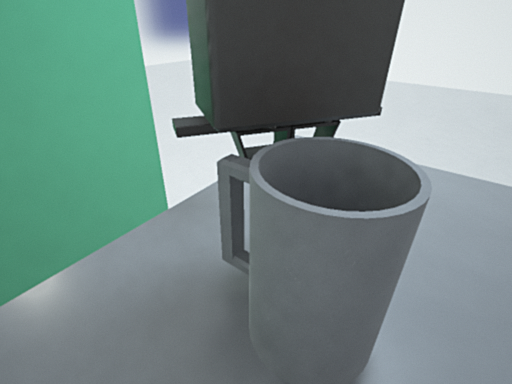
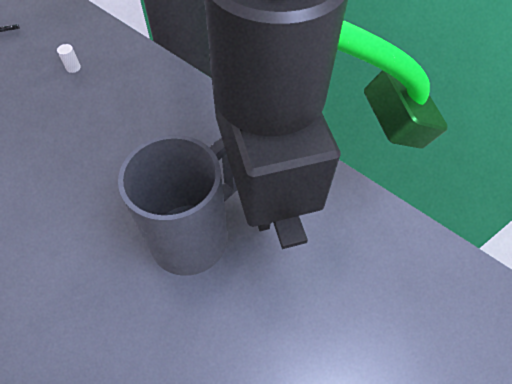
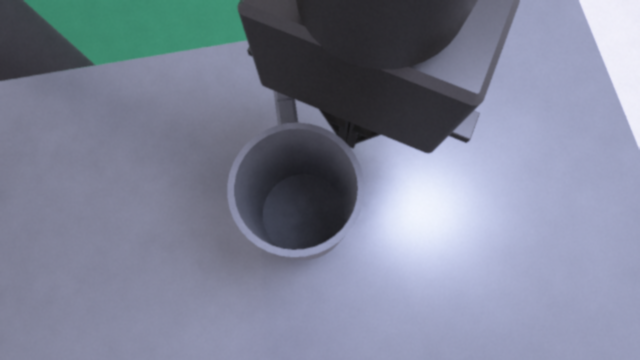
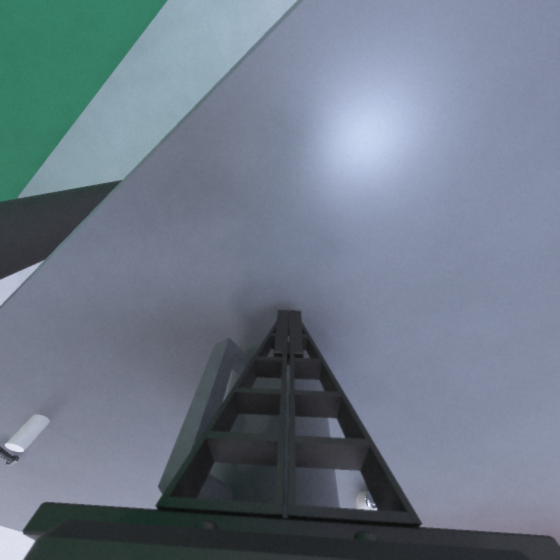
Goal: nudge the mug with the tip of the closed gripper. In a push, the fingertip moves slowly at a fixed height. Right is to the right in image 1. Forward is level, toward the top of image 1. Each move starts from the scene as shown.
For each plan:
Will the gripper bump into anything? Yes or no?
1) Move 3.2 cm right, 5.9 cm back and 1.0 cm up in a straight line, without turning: Yes
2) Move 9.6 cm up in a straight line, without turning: No
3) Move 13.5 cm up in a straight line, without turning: No
